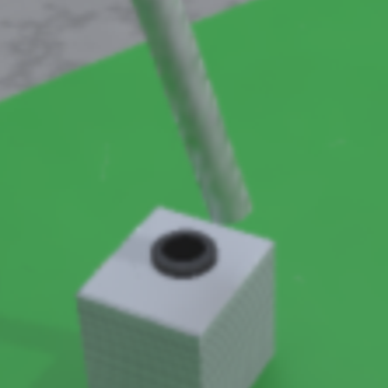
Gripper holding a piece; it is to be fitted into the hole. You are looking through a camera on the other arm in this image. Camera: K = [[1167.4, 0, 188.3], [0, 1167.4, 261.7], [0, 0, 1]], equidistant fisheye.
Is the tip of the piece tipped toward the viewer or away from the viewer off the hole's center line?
toward
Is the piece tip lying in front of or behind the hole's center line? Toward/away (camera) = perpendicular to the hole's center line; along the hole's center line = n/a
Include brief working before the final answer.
Tip at x=231, y=212, hole at x=183, y=248
Gap along the axis ≈ 10.0 mm
Pushed straight in, it lands at x=232, y=258
Its miss has a component of 12.3 px toward the viewer
Scale that way ≈ 3.59 px/mm
Offset = 12.3 / 3.59 = 3.4 mm
Final answer: in front
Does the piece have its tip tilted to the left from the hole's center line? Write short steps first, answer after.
Tip at x=231, y=212
30 mm back along its center line: x=176, y=56
If it were straight, that would be at x=226, y=54
The difference has a component of 50.7 px to the left
At about 6.5 px/mm, that's 50.7 / 6.5 = 7.8 mm
Its upper end leans asin(7.8 / 30) = 15° that way, so its tip points to the right
Final answer: no
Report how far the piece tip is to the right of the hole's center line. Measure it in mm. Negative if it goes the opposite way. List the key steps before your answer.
Tip at x=231, y=212, hole at x=183, y=248
Gap along the axis ≈ 10.0 mm
Pushed straight in, it lands at x=232, y=258
Its miss has a component of 48.2 px to the right
Scale that way ≈ 5.75 px/mm
Offset = 48.2 / 5.75 = 8.4 mm
Final answer: +8.4
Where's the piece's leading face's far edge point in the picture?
x=230, y=200
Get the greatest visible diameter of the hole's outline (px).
45
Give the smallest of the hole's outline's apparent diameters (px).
28
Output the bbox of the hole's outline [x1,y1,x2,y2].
[161, 234, 206, 262]
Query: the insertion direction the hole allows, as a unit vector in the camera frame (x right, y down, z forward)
[0.04, 0.78, 0.63]
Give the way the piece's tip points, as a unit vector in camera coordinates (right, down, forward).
[0.30, 0.78, 0.54]
